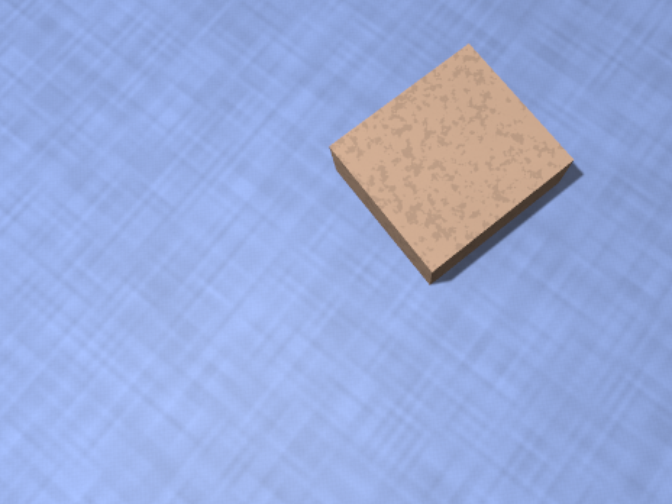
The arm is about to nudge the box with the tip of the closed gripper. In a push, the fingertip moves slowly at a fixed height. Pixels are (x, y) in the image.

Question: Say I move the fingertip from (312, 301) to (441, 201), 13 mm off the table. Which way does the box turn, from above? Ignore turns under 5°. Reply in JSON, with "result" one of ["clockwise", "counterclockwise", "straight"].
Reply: {"result": "counterclockwise"}
